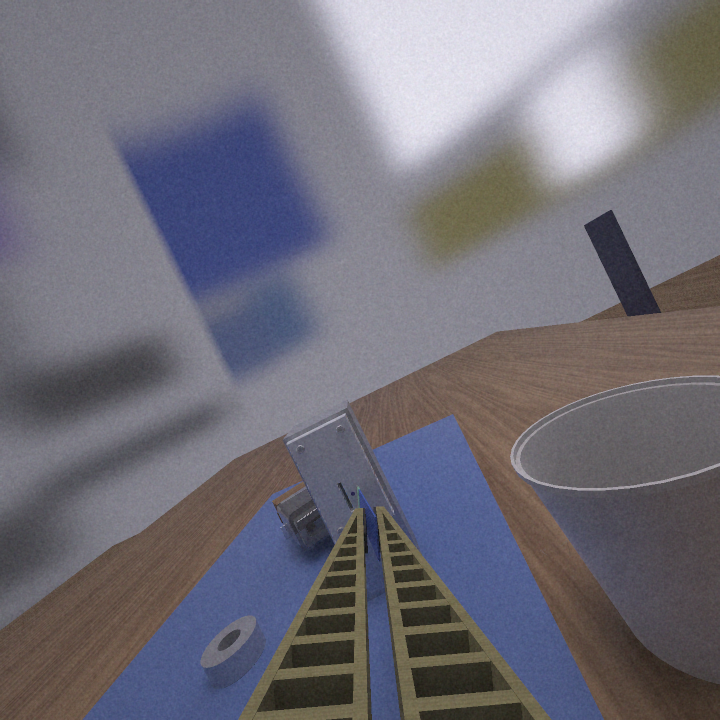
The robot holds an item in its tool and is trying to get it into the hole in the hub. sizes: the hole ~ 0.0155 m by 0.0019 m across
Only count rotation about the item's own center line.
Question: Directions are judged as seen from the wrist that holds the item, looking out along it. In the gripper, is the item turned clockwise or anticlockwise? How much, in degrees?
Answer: Anticlockwise, 0.5°
